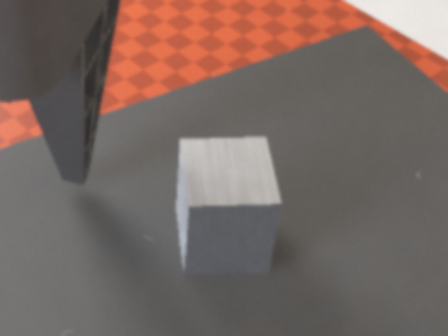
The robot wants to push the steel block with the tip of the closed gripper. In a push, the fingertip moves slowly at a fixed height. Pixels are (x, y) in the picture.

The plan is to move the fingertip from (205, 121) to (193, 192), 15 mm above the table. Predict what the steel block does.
It slides, and turns counterclockwise by about 25° (seen from above).

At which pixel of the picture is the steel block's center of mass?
(224, 206)
